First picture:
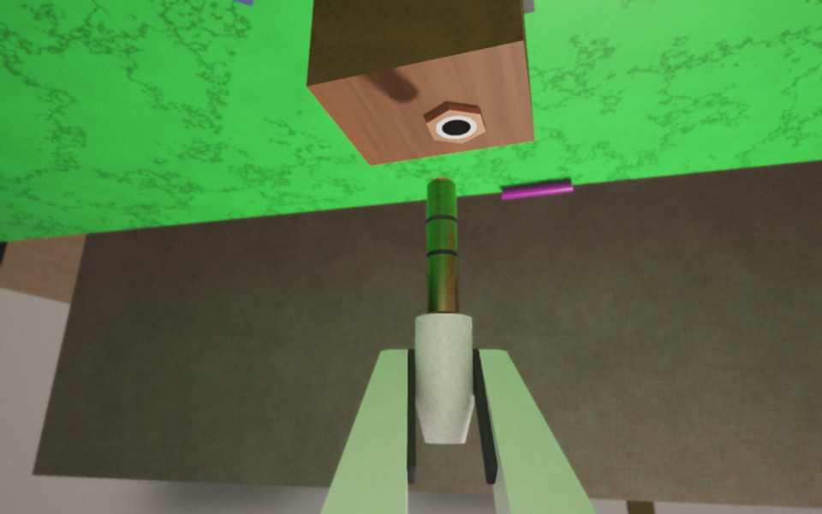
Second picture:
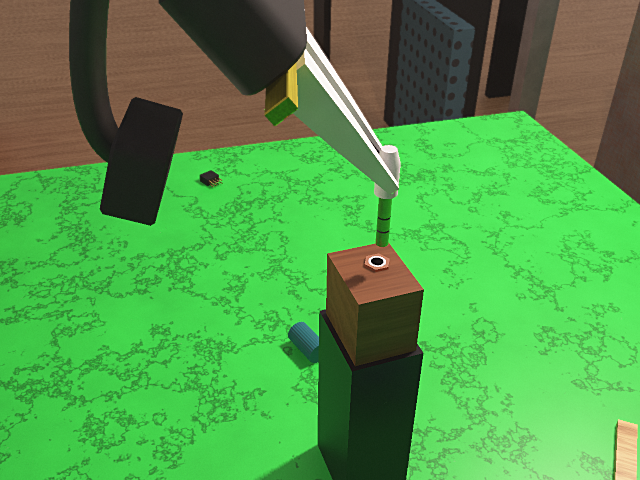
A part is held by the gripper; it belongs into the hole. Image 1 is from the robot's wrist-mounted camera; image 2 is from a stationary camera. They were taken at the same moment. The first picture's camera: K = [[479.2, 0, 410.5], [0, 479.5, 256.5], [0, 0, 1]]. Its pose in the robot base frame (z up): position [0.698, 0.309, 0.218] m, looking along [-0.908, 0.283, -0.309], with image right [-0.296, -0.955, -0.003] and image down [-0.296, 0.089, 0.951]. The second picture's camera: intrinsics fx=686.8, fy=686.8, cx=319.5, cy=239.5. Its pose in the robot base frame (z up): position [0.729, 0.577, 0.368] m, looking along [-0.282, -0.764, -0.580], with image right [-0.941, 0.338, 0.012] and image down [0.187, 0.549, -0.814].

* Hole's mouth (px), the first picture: (456, 127)
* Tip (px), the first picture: (441, 182)
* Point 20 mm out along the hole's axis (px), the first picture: (458, 210)
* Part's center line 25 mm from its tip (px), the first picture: (442, 294)
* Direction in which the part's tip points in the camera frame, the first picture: [0.01, -0.95, 0.31]
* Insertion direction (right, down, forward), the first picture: [0.00, -0.95, 0.31]
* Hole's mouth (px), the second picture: (377, 261)
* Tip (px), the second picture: (381, 244)
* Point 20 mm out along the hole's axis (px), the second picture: (379, 228)
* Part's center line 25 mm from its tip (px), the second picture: (385, 201)
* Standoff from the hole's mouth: 13 mm
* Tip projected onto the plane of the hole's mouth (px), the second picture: (380, 265)
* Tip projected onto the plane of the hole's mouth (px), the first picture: (440, 130)
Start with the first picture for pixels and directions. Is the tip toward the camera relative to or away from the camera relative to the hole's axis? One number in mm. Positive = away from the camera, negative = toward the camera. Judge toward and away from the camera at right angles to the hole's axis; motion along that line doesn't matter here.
+1
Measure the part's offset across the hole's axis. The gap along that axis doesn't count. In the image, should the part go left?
No
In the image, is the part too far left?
Yes
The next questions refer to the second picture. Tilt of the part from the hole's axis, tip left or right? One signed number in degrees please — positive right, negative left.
0.0
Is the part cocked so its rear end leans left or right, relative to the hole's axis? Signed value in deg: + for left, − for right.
0.0
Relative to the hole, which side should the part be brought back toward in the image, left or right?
Left
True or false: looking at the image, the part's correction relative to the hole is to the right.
False
